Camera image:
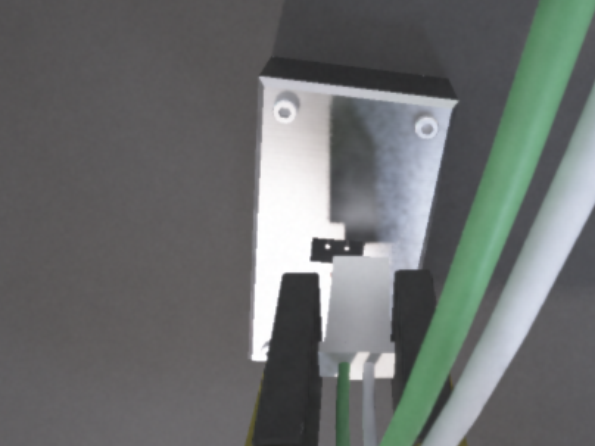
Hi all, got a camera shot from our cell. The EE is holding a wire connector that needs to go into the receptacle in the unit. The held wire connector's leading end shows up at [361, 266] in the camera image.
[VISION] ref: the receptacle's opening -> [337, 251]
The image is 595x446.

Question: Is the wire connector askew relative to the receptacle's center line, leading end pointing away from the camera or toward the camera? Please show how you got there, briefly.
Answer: If it were straight, the wire connector would be seen about 41° from end-on
It's seen about 48° from end-on
Its back end leans 48 - 41 = 7° away from the camera, so its leading end points toward the camera
=> Toward
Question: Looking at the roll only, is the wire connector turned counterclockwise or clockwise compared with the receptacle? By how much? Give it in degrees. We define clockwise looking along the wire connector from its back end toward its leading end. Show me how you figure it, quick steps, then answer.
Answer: Across its leading end, its midline runs from [334, 266] to [388, 266]
Matched to the receptacle, that would run from [334, 264] to [388, 269]
So it's rolled about 7° counterclockwise
=> Counterclockwise, 7°
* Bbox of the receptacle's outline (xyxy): [309, 236, 365, 266]
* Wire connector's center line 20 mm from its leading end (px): [357, 355]
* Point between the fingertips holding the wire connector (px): [357, 315]
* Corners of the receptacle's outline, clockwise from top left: [311, 236], [365, 241], [361, 266], [309, 262]
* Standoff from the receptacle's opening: 4.7 mm
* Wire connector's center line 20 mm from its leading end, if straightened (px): [359, 345]
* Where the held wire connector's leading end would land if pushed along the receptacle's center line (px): [361, 251]
